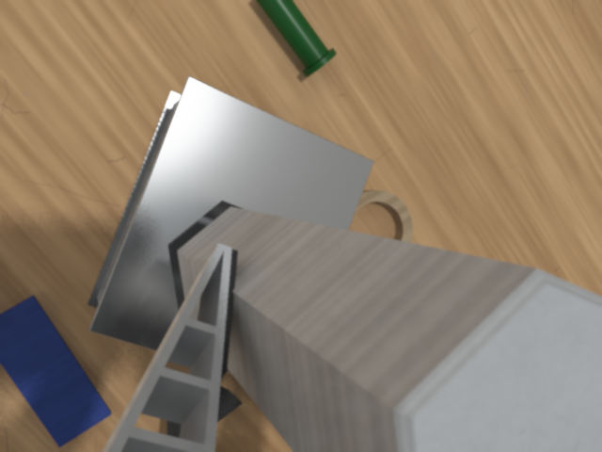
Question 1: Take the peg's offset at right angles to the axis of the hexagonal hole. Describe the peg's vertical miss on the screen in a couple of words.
Too far down
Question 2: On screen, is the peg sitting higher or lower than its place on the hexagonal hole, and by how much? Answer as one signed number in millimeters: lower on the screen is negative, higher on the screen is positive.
-1 mm
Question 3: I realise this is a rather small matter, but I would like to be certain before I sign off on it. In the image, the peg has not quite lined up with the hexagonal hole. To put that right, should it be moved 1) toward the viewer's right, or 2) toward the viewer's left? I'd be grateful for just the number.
2
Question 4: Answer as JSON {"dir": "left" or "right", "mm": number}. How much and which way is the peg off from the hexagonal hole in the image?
{"dir": "right", "mm": 1}
